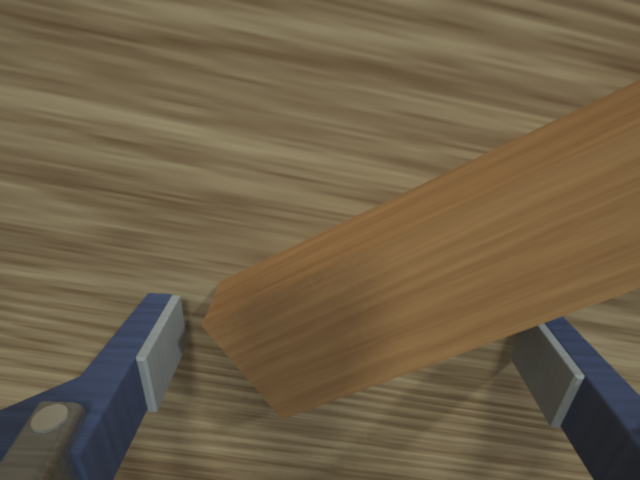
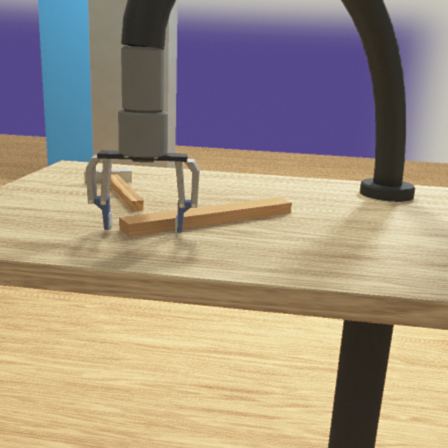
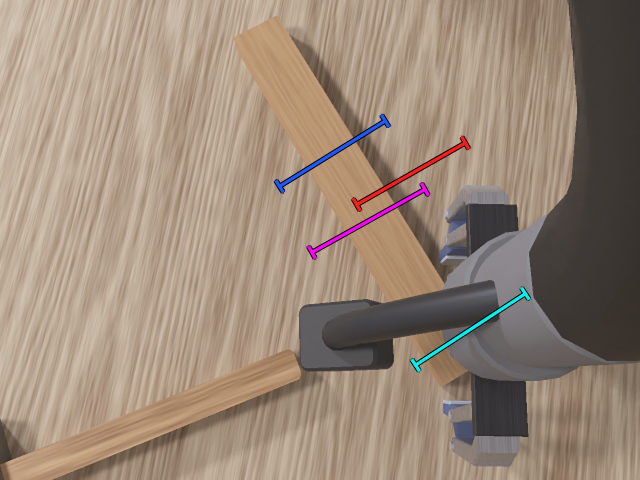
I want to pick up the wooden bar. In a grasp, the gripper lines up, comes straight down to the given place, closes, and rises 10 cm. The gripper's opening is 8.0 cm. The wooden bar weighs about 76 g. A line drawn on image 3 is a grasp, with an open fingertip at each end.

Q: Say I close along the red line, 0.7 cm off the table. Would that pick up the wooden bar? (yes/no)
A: no
